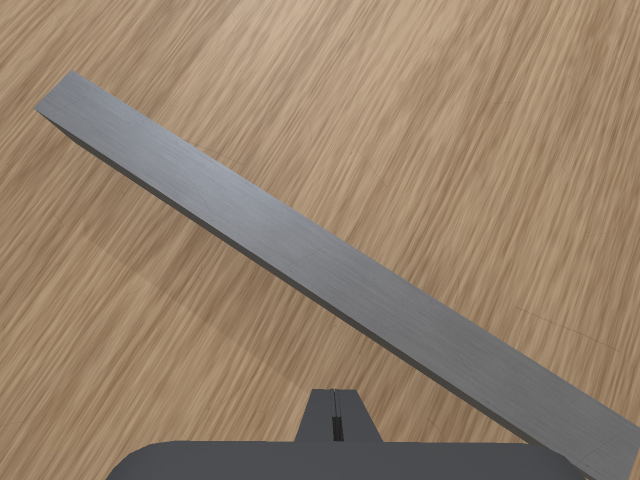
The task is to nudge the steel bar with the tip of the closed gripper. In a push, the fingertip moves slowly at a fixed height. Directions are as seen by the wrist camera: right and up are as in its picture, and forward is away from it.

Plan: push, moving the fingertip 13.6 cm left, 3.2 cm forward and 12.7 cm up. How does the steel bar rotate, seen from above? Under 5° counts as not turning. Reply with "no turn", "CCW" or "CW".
no turn

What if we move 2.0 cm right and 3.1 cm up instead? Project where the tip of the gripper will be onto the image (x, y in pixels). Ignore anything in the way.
[386, 316]

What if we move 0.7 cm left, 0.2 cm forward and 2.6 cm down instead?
[313, 466]

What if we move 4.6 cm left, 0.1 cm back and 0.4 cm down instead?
[207, 412]

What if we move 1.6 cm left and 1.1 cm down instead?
[289, 430]
